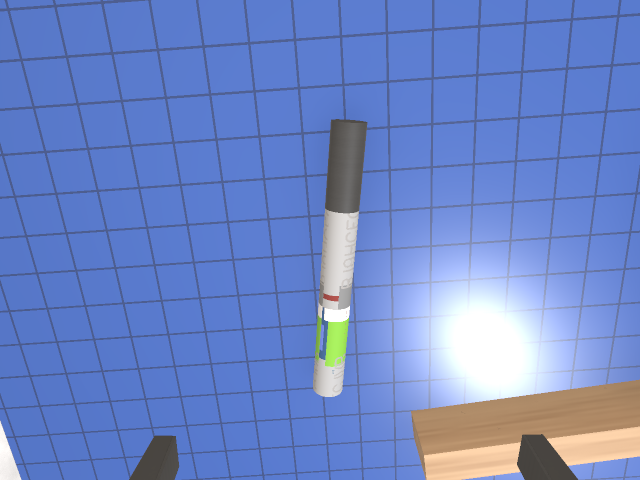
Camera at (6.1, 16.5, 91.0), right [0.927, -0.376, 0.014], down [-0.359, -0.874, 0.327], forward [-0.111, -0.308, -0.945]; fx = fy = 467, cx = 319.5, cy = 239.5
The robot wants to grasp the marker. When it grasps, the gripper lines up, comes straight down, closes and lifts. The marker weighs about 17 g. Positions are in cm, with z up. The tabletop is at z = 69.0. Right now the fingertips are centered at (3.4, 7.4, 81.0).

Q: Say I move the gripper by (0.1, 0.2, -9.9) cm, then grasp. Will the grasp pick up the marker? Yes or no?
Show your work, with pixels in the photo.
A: Open fingertips: (235, 286) and (432, 286)
Their height above the table: 2.1 cm
Way in: clear.
Between the pads: nothing. They close 0.4 cm short of it.
Answer: No
